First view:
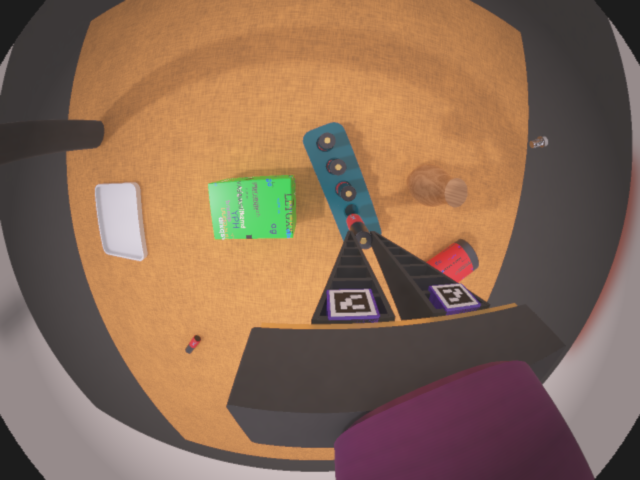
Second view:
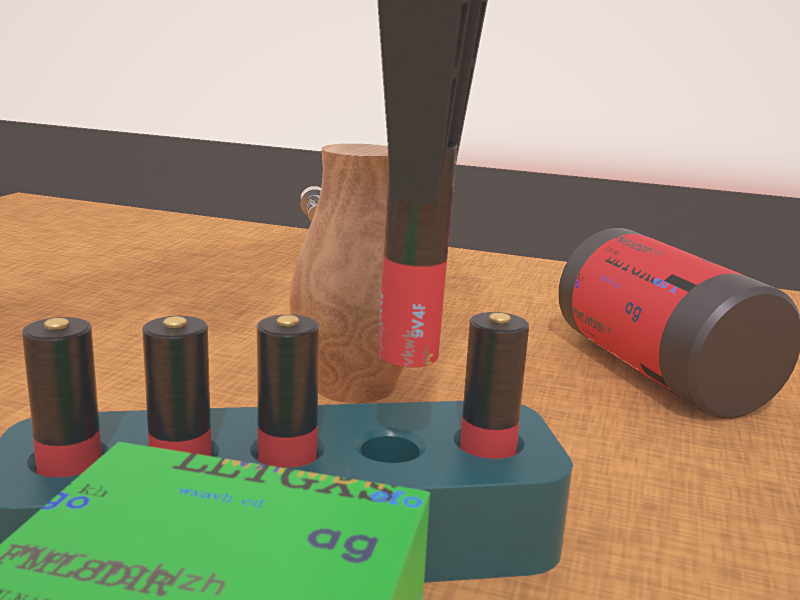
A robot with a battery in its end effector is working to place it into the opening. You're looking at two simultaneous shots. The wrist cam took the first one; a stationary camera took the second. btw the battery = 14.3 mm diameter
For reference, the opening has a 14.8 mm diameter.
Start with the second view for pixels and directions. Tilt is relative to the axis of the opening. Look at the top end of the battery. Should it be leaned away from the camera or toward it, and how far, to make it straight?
Away from the camera, 2 degrees

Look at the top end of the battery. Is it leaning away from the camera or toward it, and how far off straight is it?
Toward the camera, 2 degrees

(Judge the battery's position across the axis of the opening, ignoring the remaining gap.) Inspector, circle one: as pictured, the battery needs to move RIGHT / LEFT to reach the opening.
Left

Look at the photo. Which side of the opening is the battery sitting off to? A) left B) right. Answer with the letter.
B

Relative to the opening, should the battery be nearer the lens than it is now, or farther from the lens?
Farther

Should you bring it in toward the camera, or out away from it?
Out away from it

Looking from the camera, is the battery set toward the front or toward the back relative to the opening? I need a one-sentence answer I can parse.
It is set toward the front.
